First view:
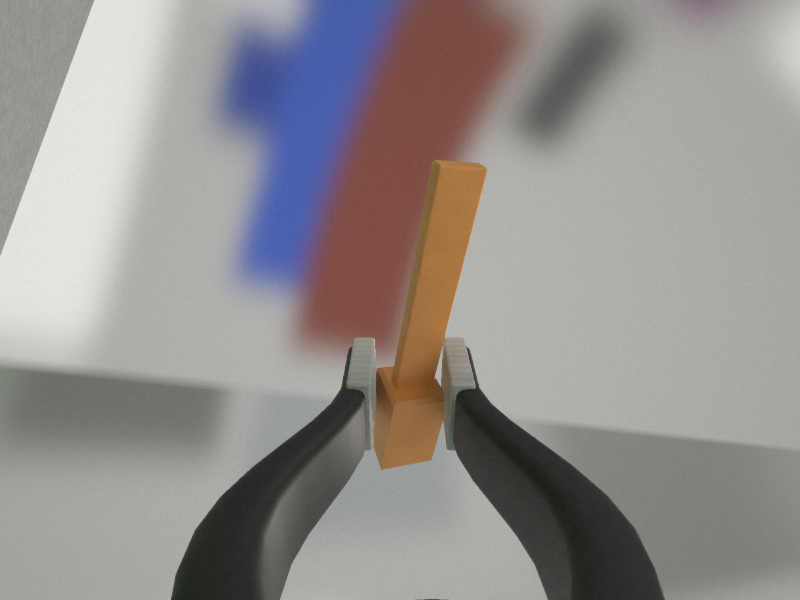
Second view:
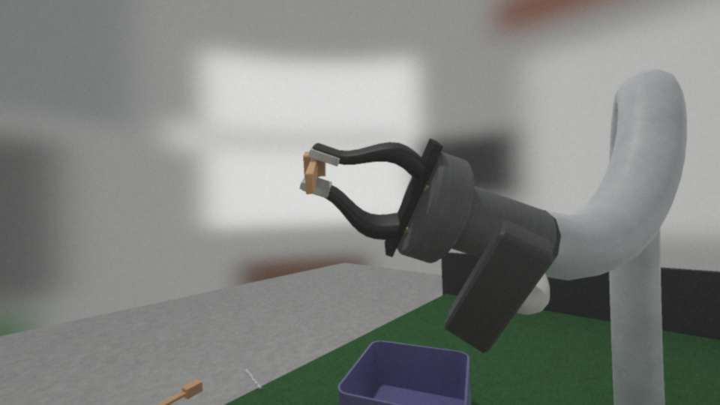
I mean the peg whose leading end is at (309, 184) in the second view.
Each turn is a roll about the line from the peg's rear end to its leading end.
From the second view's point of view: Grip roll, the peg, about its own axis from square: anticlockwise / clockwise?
Anticlockwise
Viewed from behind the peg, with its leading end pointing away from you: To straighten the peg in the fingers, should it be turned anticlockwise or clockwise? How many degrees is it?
Anticlockwise, 19°
